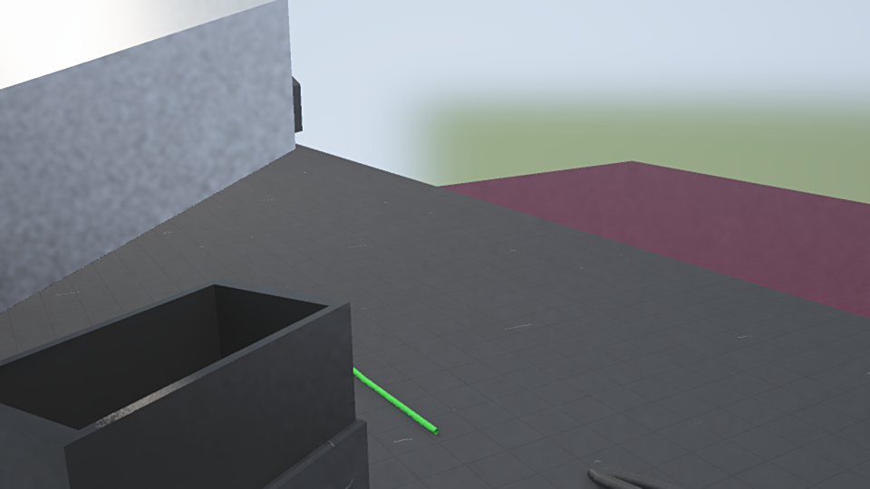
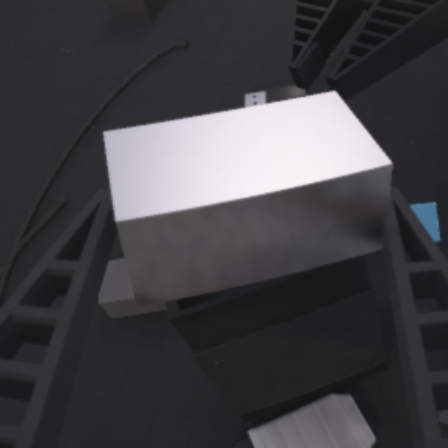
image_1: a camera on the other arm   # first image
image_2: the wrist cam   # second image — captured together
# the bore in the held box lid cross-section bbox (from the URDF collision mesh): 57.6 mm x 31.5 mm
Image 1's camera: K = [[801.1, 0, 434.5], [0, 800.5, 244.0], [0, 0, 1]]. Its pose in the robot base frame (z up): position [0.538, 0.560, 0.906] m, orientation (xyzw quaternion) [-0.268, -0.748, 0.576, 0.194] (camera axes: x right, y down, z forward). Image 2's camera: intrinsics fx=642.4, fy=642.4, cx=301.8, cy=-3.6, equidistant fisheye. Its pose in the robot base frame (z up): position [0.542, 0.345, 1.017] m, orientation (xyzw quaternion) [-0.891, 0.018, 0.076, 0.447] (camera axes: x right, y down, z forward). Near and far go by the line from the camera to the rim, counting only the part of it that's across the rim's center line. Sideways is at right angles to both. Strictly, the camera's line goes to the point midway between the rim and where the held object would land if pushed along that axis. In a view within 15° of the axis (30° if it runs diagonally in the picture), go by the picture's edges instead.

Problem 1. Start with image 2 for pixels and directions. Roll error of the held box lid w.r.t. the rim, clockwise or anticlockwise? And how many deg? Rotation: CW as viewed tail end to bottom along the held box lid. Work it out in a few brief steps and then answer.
Across its bottom, its midline runs from [128, 257] to [357, 207]
Matched to the rim, that would run from [128, 256] to [358, 208]
So it's rolled about 1° anticlockwise
So: Anticlockwise, 1 degree

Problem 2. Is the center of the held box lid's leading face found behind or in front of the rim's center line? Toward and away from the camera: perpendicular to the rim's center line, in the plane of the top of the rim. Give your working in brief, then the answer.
Image 2: bottom at [246, 234], rim at [250, 243]
Image 1: bottom at [88, 190], rim at [161, 341]
Let g be the gap along the axis, d the offset away from image 2's camera, and s the offset to the right in image 2
s ≈ -0.1 mm
In image 2 it looks 2.6 mm out along the axis: 0.56 g + 0.83 d = 2.6
In image 1 it looks 24.5 mm out along the axis: 0.94 g - 0.26 d - 0.23 s = 24.5
Solving: g = 22.7 mm, d = -12.2 mm
So: In front

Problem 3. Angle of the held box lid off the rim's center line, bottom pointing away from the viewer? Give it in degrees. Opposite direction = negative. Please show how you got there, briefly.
Bottom at [246, 234]
20 mm back along its center line: [241, 171]
If it were straight, that would be at [227, 187]
The difference has a component of 12.2 px away from the viewer
At about 3.34 px/mm, that's 12.2 / 3.34 = 3.7 mm
Its tail end leans asin(3.7 / 20) = 11° that way, so its bottom points toward the viewer
So: -11

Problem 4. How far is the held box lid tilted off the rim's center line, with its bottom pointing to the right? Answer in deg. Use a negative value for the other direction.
-13

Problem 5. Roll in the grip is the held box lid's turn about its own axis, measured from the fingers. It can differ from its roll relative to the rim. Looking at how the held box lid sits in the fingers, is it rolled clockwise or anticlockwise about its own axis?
Anticlockwise

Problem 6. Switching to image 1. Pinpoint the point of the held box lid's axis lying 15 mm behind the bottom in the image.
[69, 99]

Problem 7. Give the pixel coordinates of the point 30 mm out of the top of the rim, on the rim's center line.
[139, 148]

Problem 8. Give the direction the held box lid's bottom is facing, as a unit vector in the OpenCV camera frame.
[-0.04, 0.85, 0.52]

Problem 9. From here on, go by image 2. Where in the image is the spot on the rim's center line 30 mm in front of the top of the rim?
[225, 182]

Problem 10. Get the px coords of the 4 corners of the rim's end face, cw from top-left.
[148, 234], [324, 172], [363, 249], [169, 319]

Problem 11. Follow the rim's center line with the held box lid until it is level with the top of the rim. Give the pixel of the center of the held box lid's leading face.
[264, 276]

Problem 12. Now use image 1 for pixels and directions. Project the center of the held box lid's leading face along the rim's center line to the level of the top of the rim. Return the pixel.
[106, 328]

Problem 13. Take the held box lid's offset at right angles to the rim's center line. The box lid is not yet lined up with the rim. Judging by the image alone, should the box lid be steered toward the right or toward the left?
Toward the right

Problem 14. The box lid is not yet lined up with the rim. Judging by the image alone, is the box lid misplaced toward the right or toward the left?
Toward the left
